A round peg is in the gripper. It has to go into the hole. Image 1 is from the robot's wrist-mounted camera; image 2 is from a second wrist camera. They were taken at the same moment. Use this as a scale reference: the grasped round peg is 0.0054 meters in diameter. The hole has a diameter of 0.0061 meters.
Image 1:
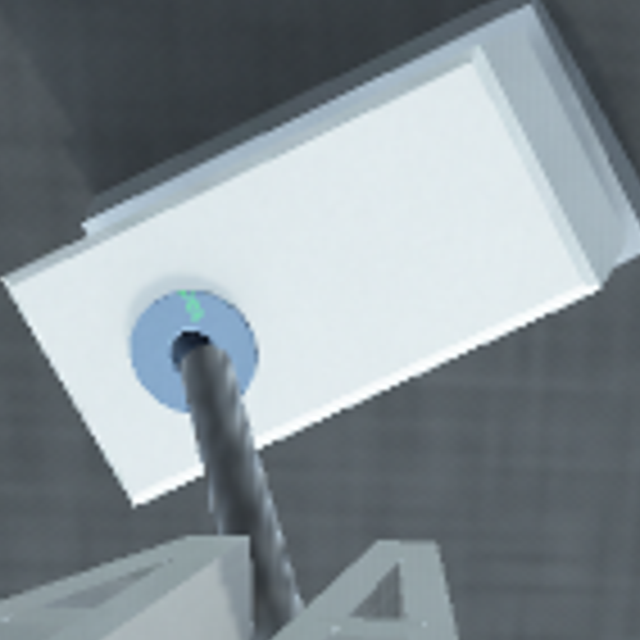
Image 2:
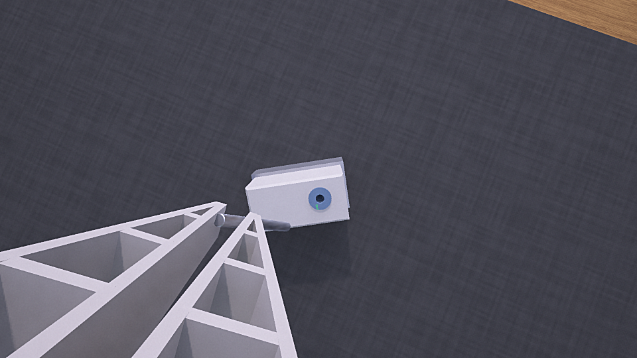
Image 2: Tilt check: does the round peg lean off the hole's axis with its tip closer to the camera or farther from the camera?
farther
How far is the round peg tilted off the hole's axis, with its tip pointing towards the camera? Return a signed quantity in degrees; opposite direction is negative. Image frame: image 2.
-20
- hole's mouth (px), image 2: [319, 198]
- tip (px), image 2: [286, 226]
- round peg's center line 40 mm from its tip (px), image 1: [261, 579]
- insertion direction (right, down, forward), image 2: [0.01, -0.21, 0.98]
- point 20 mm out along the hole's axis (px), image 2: [319, 207]
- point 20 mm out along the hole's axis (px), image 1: [138, 391]
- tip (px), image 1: [205, 366]
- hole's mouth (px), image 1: [192, 353]
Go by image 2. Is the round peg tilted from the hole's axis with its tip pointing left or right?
right
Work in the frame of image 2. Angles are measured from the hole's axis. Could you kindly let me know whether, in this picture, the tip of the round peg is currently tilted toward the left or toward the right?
The tip is tilted toward the right.
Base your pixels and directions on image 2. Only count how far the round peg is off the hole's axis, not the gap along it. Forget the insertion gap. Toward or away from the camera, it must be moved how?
Toward the camera
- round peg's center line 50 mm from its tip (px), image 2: [242, 222]
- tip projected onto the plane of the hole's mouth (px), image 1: [318, 283]
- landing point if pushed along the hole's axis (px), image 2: [293, 204]
